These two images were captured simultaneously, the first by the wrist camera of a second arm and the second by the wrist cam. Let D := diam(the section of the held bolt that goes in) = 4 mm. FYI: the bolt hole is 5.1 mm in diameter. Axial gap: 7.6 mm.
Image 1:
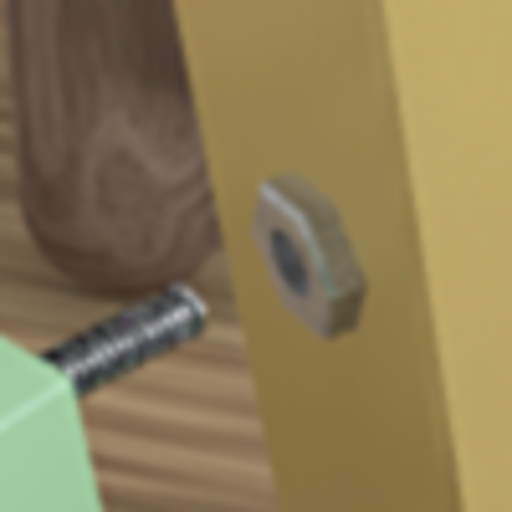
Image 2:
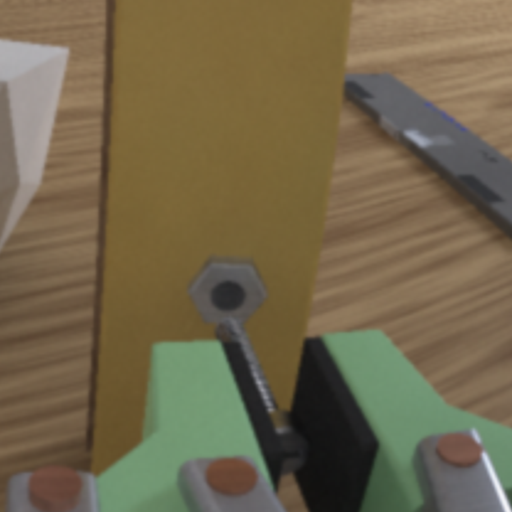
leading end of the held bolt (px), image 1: [189, 309]
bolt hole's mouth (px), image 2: [227, 296]
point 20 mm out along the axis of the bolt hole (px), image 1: [15, 374]
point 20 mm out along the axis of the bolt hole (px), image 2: [233, 379]
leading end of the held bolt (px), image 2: [228, 328]
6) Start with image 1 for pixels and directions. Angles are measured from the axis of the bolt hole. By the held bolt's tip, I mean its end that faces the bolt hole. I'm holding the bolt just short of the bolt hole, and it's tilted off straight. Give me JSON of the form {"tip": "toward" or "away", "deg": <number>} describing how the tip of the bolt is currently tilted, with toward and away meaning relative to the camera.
{"tip": "away", "deg": 9.4}
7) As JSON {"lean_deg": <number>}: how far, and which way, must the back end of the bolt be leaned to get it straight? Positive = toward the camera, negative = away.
{"lean_deg": -9.4}
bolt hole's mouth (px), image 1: [289, 263]
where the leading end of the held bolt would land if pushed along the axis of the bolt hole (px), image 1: [289, 268]
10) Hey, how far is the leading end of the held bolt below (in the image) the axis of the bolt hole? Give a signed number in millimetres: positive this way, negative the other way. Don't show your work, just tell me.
0.3
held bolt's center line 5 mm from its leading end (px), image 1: [128, 341]
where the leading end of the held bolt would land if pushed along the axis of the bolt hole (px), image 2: [226, 299]
